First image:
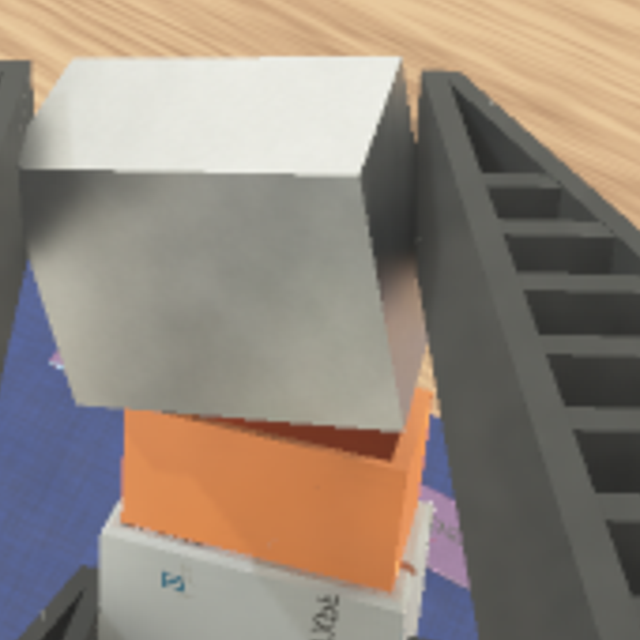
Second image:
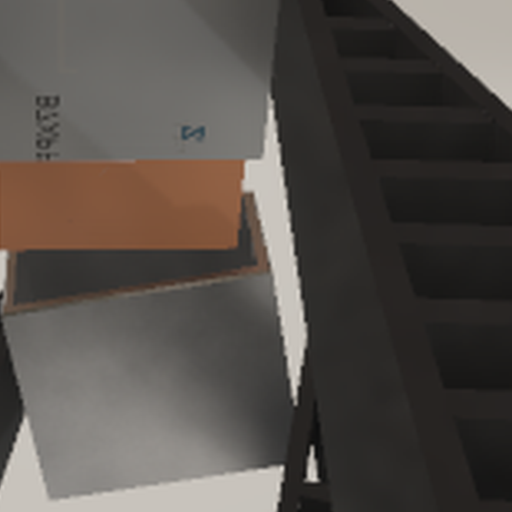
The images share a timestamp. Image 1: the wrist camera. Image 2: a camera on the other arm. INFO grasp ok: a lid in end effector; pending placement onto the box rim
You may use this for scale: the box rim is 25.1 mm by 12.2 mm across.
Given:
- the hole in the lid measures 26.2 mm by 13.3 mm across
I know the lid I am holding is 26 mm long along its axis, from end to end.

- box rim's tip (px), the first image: (281, 397)
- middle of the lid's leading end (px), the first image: (259, 354)
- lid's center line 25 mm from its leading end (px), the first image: (203, 118)
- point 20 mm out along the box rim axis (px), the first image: (298, 199)
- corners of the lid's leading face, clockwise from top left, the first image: (137, 287), (438, 303), (404, 434), (77, 407)
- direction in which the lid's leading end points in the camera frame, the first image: [0.20, 0.83, 0.51]
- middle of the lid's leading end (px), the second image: (132, 249)
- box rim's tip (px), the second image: (114, 208)
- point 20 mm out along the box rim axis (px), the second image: (110, 334)
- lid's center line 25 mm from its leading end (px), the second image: (169, 427)
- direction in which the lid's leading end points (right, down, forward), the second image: [-0.19, -0.90, -0.38]
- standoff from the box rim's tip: 4.9 mm
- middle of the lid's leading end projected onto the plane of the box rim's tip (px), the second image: (133, 216)
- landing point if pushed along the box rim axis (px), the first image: (255, 401)
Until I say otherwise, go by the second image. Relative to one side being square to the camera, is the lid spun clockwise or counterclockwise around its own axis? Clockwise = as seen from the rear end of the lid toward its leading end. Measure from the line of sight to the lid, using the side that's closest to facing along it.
counterclockwise
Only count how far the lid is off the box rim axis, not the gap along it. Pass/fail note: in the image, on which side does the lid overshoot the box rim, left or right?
Right
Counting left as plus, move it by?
2.1 mm
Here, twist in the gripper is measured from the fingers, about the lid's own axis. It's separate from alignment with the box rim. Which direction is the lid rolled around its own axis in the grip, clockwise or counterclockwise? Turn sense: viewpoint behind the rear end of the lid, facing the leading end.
clockwise
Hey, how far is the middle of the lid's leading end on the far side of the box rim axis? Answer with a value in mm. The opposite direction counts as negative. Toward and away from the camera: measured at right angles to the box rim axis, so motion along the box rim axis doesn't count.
-1.2
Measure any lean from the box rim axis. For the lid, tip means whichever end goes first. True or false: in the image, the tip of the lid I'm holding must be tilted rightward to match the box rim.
True
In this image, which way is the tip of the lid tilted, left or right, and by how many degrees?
Left, 12 degrees
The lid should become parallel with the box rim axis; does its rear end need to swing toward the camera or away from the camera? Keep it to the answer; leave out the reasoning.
away
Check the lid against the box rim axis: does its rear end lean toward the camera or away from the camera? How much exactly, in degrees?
toward, 10 degrees
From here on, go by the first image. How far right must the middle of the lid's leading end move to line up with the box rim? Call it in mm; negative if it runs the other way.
2.2
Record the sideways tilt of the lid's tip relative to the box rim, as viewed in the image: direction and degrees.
Right, 13°
